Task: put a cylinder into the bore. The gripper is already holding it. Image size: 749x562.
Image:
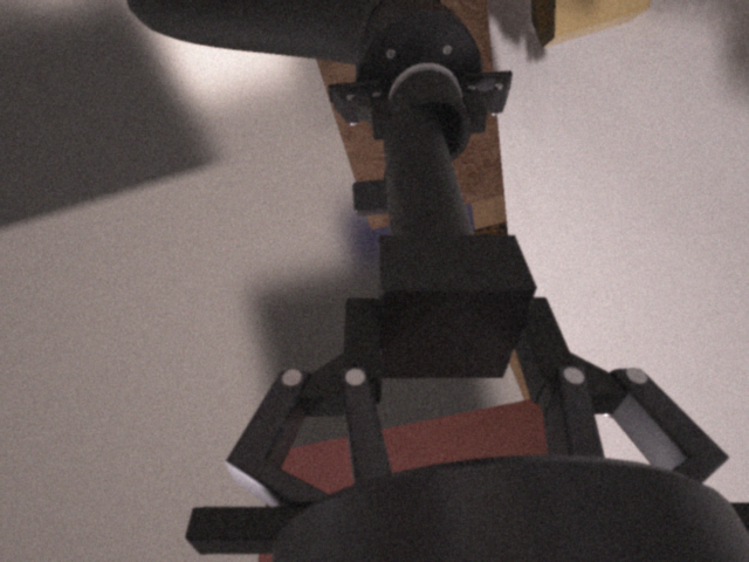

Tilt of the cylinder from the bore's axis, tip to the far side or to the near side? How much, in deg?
0.0 deg

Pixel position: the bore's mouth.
(432, 133)

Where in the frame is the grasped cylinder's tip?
(412, 135)

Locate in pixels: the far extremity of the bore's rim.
(438, 161)

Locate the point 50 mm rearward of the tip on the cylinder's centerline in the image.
(421, 187)

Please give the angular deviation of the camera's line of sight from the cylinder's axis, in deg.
25.2 deg

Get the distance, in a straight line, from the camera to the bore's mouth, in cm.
23.1 cm

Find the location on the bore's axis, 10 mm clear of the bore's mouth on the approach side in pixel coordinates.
(435, 142)

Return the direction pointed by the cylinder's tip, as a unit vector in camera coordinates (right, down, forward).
[-0.01, -0.68, 0.73]

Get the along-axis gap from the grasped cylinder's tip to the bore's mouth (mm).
0.7 mm

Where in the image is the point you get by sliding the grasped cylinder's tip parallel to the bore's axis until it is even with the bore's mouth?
(412, 134)

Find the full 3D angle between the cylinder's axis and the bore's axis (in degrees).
0.0 deg
